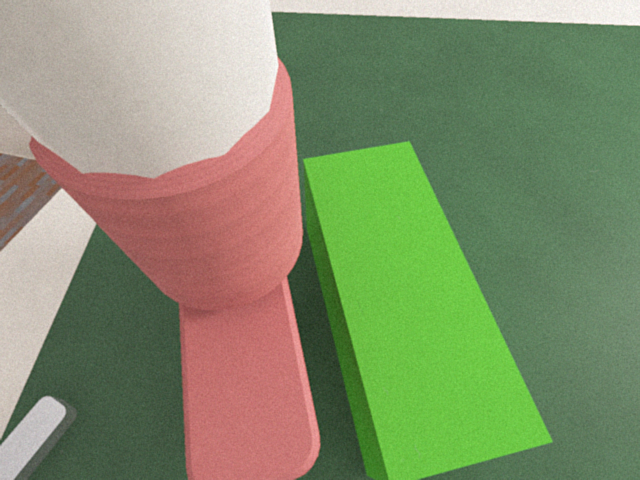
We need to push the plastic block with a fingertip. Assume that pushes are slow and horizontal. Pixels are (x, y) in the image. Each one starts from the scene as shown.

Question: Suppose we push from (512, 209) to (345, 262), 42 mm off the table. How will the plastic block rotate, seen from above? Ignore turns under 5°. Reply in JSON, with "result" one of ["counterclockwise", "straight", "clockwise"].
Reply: {"result": "counterclockwise"}

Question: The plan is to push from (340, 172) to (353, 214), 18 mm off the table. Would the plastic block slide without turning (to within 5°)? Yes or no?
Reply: Yes

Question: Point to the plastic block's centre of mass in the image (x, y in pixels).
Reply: (389, 300)

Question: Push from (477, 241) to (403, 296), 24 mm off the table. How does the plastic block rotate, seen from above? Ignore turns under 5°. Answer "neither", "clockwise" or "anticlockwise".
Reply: neither
